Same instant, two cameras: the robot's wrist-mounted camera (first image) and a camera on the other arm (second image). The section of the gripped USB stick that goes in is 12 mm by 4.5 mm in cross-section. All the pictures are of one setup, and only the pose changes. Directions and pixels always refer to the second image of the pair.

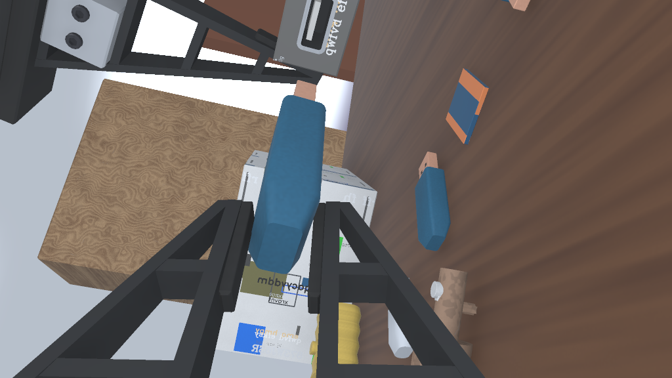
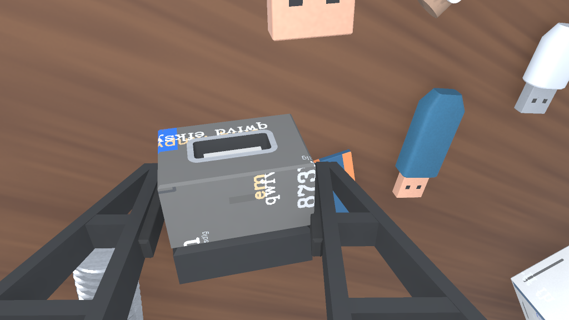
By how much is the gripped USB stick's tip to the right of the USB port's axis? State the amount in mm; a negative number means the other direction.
+13
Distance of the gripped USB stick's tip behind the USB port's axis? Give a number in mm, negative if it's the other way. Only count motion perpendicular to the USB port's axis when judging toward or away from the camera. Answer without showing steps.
+3
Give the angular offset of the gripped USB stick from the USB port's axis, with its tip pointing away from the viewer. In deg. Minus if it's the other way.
0.0
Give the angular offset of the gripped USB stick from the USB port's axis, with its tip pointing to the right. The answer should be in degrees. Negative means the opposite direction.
0.0
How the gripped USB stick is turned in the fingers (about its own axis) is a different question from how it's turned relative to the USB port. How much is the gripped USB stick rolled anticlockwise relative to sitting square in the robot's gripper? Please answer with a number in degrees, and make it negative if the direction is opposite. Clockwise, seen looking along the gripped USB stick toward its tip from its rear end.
-15.9
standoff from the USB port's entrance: 18 mm

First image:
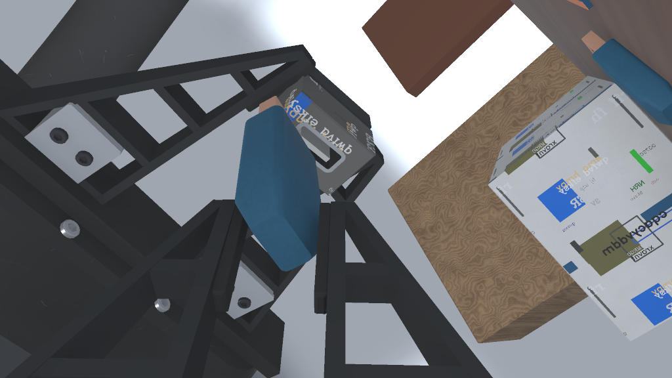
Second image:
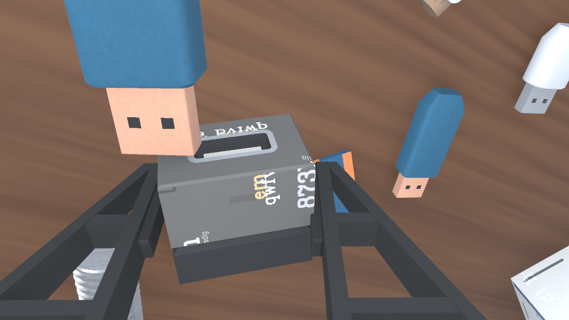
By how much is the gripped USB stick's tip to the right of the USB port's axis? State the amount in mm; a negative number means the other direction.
-11
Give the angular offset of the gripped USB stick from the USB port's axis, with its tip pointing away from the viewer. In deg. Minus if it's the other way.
-6.0
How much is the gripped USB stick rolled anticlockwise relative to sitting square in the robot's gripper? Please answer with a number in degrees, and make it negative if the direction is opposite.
+28.5
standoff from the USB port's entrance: 1 mm
